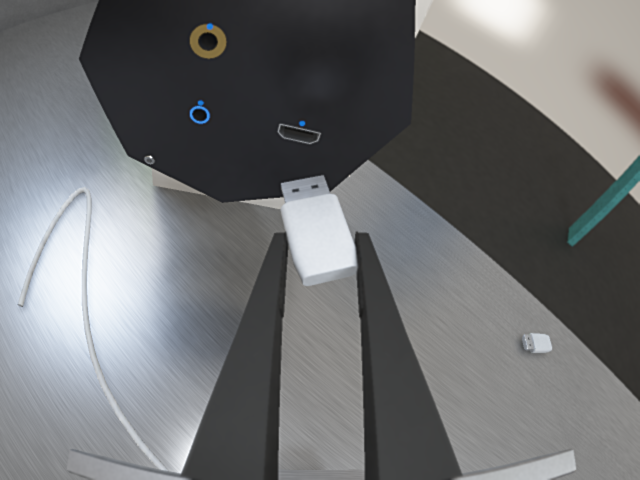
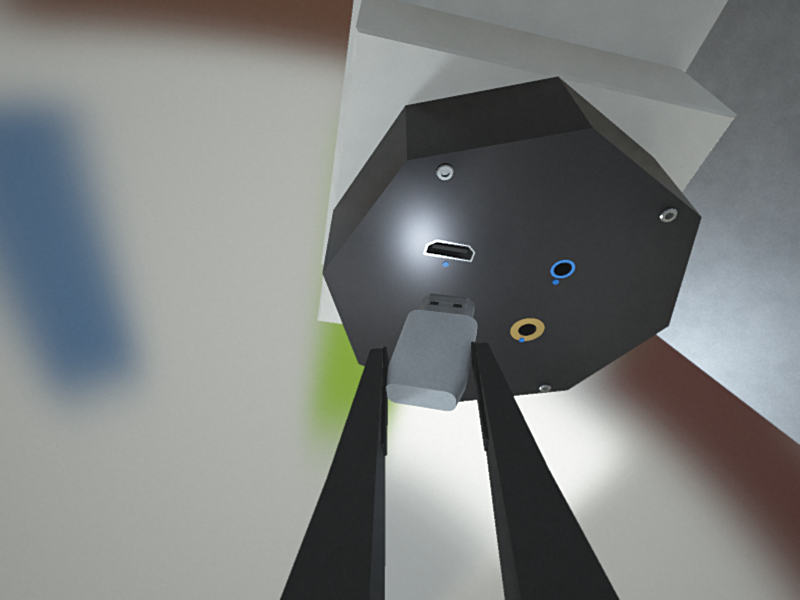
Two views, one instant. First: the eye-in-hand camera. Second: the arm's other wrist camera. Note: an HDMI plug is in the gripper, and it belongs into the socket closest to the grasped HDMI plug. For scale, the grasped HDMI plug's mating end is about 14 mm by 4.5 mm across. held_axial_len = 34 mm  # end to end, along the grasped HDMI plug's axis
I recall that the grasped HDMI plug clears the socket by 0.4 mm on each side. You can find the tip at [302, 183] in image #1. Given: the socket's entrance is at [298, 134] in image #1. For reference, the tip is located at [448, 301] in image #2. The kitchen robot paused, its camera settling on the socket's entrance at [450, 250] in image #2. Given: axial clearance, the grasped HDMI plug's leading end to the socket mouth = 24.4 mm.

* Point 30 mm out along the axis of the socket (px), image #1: [294, 190]
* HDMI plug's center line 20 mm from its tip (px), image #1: [317, 233]
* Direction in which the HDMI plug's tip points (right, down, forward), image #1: [-0.25, -0.82, 0.52]
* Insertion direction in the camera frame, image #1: [0.00, -0.78, 0.62]
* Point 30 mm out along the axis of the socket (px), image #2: [459, 320]
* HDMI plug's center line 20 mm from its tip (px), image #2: [433, 352]
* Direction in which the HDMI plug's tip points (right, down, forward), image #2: [0.26, -0.61, 0.75]
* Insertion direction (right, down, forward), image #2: [0.00, -0.70, 0.72]
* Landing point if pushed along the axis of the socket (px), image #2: [442, 245]
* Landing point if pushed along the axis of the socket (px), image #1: [304, 138]
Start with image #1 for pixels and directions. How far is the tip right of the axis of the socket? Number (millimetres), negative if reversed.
2.5
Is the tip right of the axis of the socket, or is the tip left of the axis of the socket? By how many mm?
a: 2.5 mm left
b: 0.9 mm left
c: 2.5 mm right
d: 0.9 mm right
c
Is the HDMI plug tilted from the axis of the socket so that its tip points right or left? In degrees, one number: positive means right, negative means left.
-15
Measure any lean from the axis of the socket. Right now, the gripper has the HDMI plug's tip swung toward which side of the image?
Left
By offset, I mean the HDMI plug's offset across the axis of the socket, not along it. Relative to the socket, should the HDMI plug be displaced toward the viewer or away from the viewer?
Toward the viewer
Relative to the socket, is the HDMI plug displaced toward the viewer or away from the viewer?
Away from the viewer
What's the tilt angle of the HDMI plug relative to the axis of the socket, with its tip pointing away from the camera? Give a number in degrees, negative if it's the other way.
-5
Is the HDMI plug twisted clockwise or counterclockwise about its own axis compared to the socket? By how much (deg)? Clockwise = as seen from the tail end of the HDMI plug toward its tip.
17° counterclockwise
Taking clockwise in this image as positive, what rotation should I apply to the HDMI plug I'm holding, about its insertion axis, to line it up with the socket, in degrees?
+17°
